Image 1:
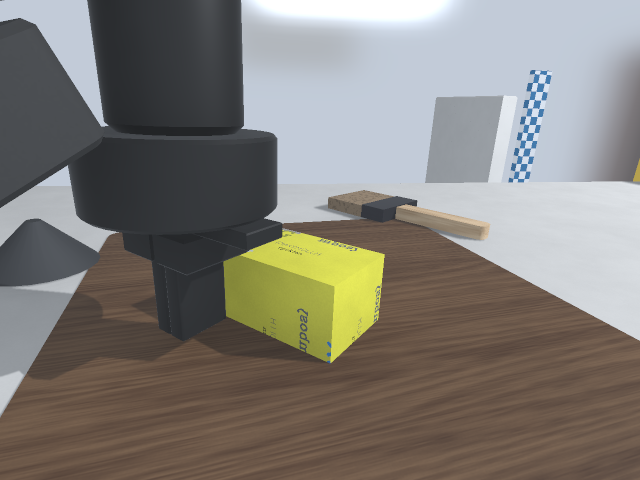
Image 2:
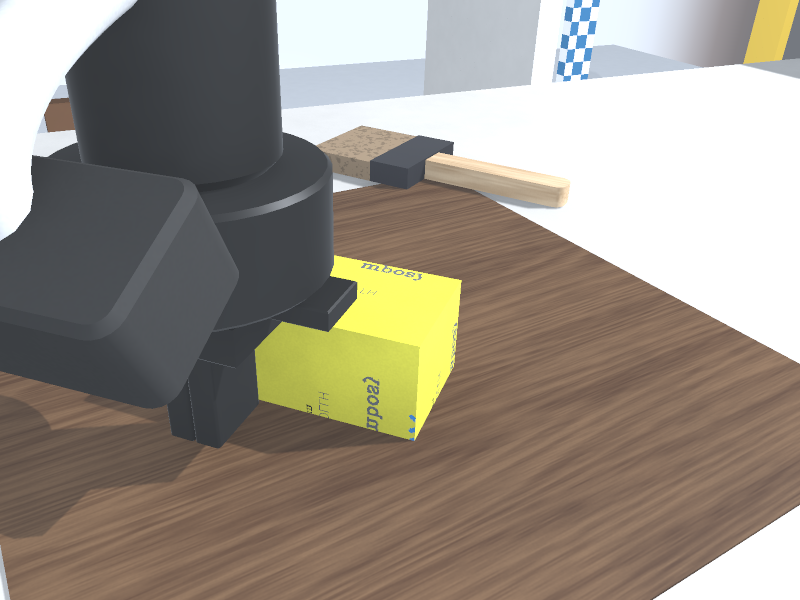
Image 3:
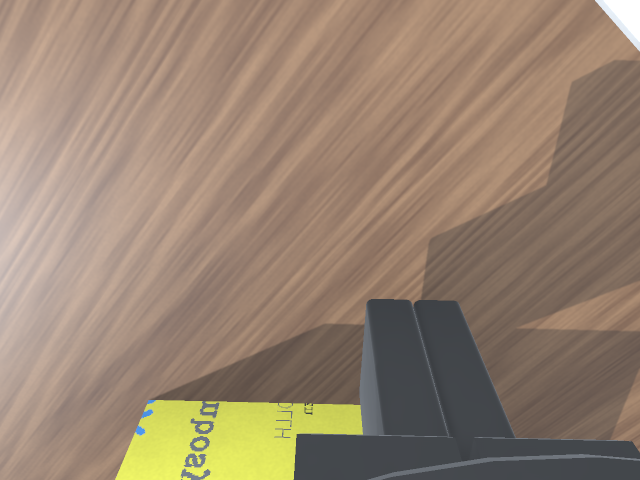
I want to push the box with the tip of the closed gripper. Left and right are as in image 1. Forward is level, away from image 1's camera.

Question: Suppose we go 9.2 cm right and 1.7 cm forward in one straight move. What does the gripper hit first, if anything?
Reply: The box
